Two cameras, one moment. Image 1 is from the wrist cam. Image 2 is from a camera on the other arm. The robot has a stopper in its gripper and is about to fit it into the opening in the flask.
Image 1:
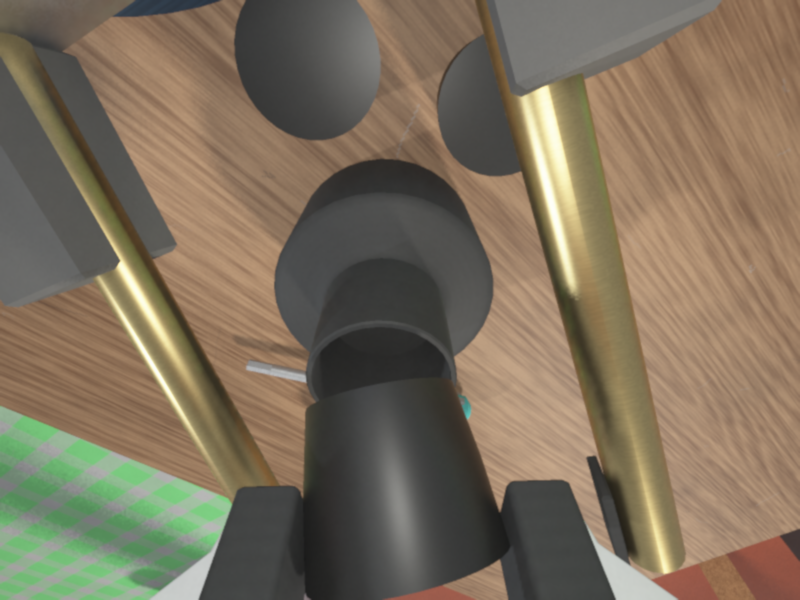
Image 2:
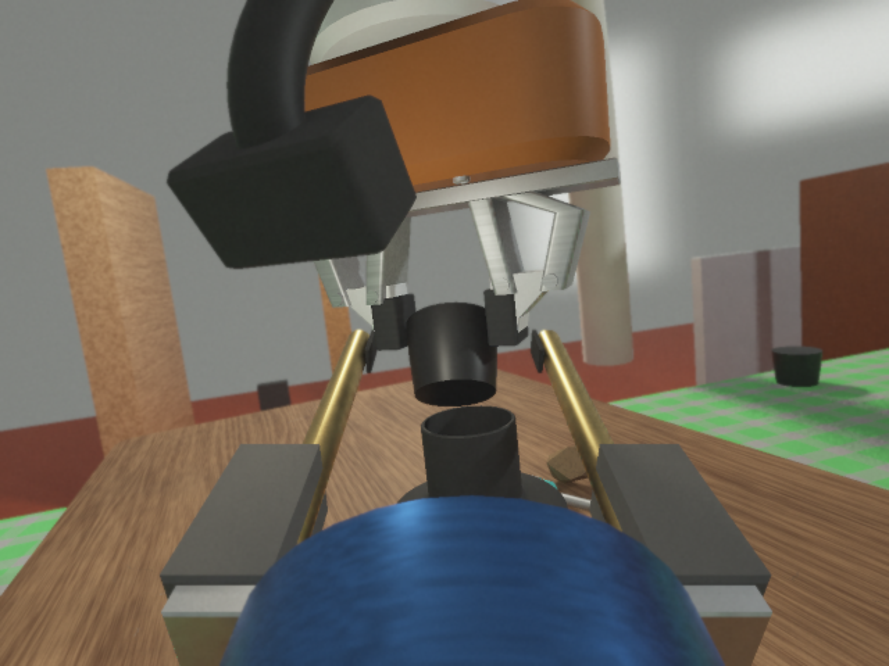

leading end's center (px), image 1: x=380, y=398
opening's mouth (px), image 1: x=381, y=382
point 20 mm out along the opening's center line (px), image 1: x=378, y=463
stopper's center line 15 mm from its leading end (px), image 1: x=395, y=485
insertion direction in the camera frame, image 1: [-0.01, -0.55, 0.83]
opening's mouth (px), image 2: x=467, y=419
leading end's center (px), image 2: x=455, y=394
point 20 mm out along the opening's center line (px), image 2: x=461, y=364
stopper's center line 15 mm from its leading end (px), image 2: x=453, y=353
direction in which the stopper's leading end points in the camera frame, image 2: [0.05, 0.89, -0.46]
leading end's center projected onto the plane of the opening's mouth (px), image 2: x=458, y=427
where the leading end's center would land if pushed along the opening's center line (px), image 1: x=382, y=356
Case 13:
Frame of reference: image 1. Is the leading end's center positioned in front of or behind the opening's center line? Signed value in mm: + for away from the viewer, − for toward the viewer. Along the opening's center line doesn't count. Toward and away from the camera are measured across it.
-7.6
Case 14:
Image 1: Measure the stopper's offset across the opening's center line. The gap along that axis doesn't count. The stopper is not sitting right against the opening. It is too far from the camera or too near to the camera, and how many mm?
Too near to the camera, by 7.6 mm.
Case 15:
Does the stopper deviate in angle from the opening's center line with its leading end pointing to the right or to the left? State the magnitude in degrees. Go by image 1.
12° left
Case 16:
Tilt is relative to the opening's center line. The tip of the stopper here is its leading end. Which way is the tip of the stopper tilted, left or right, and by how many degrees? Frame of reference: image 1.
Left, 12 degrees
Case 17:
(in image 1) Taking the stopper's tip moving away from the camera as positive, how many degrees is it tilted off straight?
-33°
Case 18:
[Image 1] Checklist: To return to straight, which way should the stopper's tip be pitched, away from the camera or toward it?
The tip should be pitched 33° away from the camera.
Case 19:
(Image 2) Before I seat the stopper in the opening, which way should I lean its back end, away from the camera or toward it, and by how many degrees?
Toward the camera, by 34 degrees.
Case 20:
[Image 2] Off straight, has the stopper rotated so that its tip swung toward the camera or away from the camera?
Toward the camera
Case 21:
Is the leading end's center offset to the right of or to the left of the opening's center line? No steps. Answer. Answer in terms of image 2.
left
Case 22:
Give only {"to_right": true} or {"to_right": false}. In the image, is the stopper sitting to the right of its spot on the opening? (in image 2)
{"to_right": false}
